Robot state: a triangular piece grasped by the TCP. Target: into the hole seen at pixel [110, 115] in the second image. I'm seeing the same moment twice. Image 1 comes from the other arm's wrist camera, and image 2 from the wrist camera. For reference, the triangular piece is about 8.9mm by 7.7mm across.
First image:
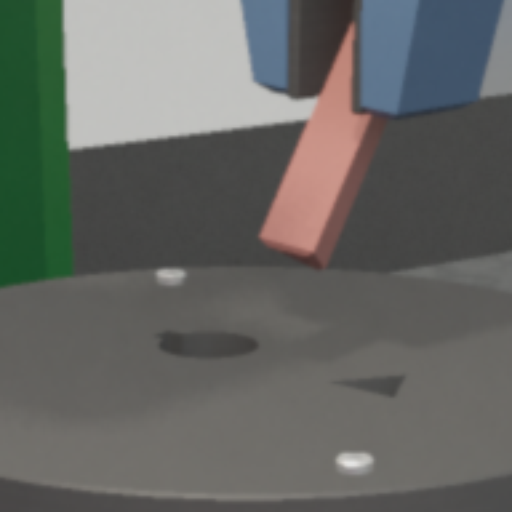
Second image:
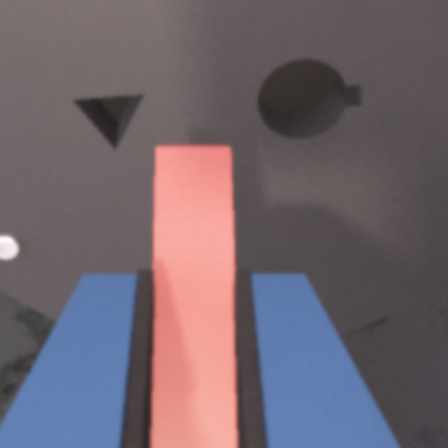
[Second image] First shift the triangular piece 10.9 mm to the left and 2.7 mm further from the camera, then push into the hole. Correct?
No. Tilt the triangular piece's tail end 32° nearer to the camera, pivoting on its tip. Roll it 4° anticlockwise, as seen from its tail end. Then make that move, and guide it straight in.
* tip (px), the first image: (297,257)
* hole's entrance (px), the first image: (376,384)
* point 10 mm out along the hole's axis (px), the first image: (377,301)
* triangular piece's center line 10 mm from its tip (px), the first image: (330,179)
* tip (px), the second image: (193,152)
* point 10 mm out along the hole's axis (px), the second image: (106,153)
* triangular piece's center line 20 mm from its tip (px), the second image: (193,314)
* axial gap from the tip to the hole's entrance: 13.7 mm
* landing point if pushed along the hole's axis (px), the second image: (189,100)
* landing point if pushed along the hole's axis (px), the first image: (297,370)
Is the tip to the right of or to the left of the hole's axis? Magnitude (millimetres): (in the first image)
9.5 mm left
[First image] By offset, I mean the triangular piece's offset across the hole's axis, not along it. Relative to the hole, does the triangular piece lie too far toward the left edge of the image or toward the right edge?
It lies too far toward the left edge.
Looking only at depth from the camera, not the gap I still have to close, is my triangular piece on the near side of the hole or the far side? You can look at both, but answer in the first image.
It's on the far side.
